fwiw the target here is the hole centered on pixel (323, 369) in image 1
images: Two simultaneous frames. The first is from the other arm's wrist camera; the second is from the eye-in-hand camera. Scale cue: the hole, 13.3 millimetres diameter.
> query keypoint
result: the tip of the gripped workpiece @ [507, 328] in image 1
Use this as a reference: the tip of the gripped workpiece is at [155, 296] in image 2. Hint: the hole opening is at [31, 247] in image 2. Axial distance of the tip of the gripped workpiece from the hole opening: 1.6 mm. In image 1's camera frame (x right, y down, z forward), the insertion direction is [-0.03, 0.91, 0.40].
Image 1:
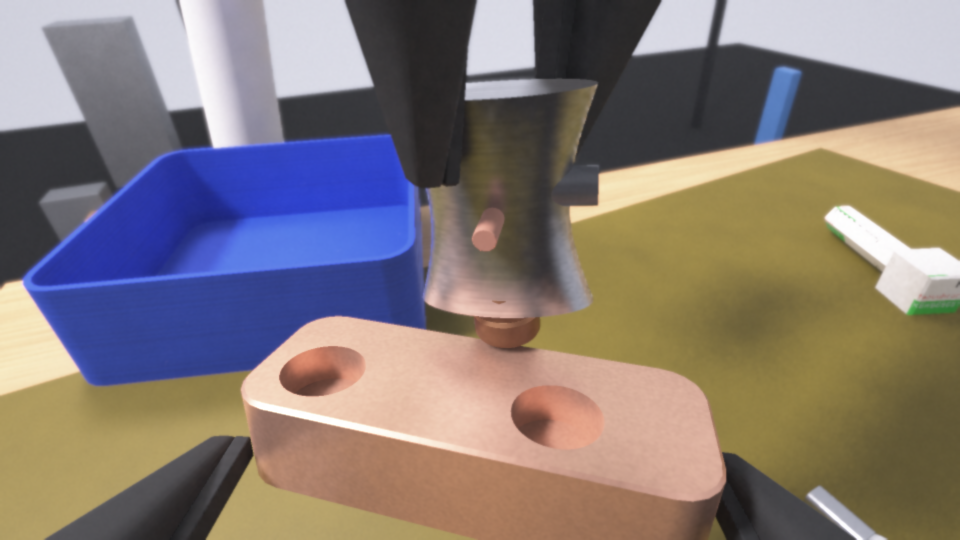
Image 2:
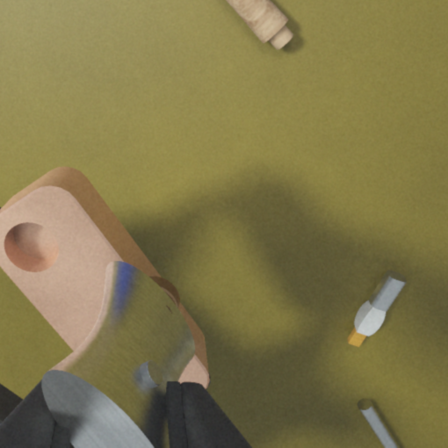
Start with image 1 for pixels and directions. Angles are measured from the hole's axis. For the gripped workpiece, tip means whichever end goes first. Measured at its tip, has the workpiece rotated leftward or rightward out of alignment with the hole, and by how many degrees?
Rightward, 7°
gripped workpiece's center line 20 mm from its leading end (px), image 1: [499, 227]

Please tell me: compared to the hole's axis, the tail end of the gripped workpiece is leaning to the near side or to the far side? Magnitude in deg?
5 degrees to the near side
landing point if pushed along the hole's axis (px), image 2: [156, 292]
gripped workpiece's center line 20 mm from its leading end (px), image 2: [138, 351]
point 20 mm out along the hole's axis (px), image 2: [1, 294]
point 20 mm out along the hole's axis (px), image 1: [309, 253]

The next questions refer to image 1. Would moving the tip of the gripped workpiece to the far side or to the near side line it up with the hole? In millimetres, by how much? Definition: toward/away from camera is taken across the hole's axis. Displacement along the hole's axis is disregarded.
7.5 mm to the near side
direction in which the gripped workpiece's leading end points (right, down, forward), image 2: [0.23, -0.34, 0.91]
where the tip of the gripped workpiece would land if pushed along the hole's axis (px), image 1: [507, 335]
